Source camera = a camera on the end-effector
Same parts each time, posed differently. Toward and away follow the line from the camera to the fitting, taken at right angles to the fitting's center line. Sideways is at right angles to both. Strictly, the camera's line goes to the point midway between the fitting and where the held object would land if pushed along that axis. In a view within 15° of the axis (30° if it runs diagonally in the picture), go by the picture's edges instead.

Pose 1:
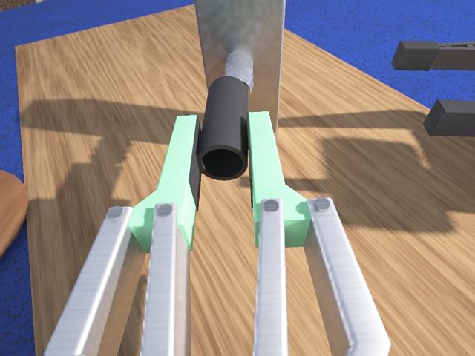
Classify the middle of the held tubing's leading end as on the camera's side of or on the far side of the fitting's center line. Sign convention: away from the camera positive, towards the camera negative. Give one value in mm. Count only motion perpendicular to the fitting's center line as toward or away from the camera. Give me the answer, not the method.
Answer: 1.0
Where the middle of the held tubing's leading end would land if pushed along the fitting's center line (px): (228, 92)

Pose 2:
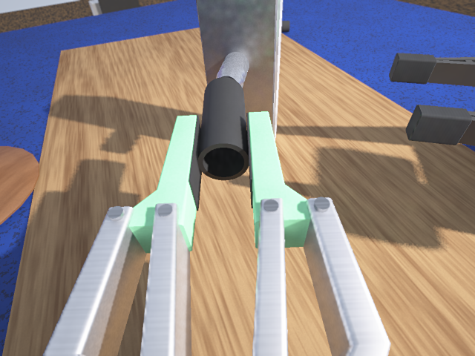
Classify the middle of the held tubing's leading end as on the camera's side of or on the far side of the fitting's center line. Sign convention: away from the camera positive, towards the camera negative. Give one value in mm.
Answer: -1.6
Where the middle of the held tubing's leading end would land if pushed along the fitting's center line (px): (228, 84)

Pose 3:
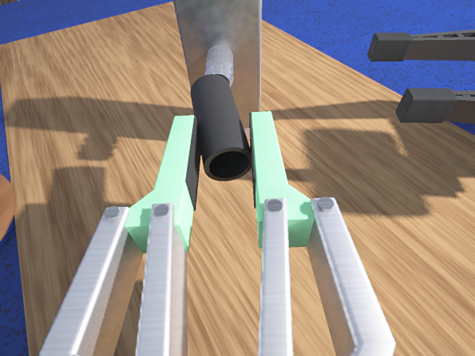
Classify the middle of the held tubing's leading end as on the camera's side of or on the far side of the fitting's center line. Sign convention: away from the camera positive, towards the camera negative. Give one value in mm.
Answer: -0.7
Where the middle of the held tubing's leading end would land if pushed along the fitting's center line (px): (211, 82)

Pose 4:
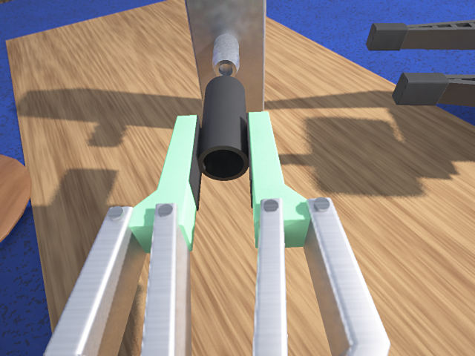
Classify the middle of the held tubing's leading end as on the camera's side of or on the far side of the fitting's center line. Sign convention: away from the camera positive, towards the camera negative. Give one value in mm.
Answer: 0.0
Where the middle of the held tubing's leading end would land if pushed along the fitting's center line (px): (225, 70)

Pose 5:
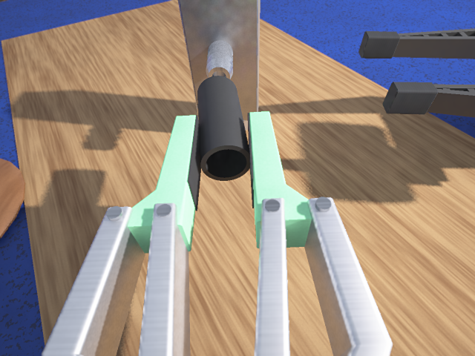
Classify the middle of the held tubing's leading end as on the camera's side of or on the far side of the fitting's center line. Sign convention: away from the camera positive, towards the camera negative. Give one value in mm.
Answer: -3.3
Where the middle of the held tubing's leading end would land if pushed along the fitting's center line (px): (218, 71)

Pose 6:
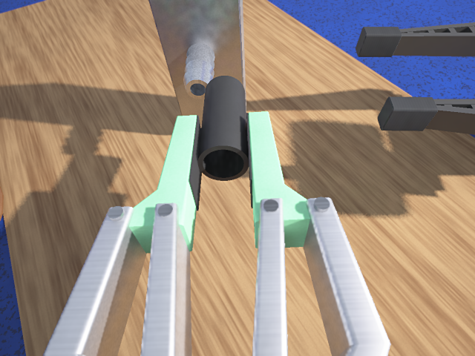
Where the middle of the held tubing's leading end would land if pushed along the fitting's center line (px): (225, 89)

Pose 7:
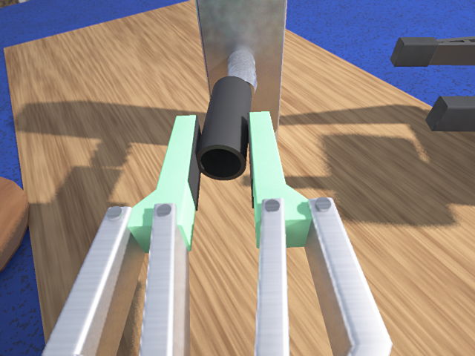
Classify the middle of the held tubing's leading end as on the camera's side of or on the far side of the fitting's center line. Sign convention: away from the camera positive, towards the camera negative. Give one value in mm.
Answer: 0.4
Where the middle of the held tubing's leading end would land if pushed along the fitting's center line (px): (232, 92)

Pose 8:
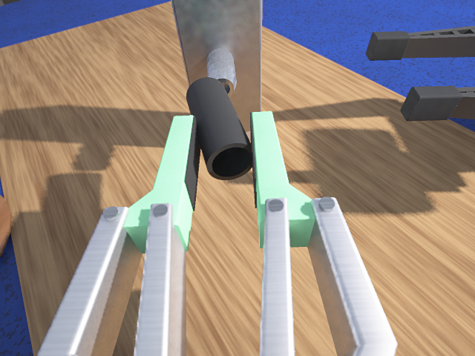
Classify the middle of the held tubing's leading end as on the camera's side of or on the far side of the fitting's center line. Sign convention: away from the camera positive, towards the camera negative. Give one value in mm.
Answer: 0.9
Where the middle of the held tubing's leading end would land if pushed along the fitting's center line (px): (206, 91)
